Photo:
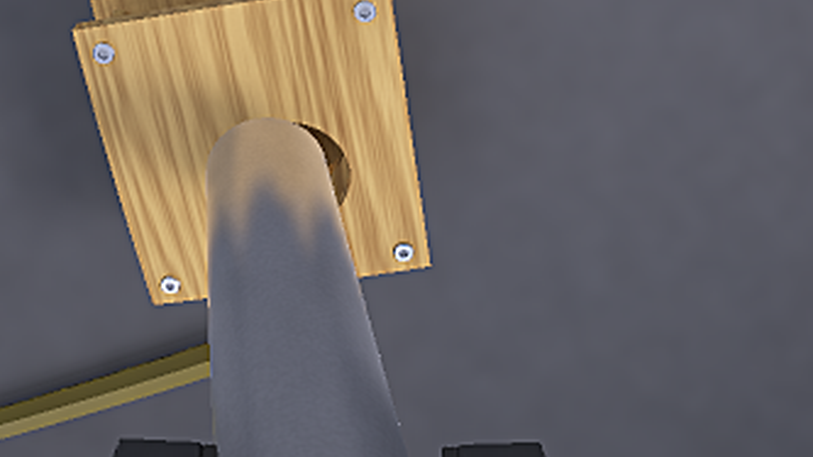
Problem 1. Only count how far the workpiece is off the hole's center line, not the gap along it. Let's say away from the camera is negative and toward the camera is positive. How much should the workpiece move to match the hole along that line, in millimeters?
-8.3 mm
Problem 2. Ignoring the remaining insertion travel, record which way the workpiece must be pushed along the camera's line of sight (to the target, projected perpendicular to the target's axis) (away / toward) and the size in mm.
Away, 8.3 mm
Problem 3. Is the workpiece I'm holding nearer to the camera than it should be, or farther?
It's nearer than it should be.
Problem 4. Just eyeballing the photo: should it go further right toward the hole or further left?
It should go further right.
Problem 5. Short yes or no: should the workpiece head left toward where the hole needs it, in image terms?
No
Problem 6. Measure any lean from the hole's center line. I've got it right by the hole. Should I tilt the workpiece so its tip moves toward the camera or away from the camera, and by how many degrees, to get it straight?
Tip toward the camera, 4°
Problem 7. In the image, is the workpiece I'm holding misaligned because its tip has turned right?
No
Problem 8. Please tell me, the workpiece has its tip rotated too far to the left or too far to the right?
Too far to the left.
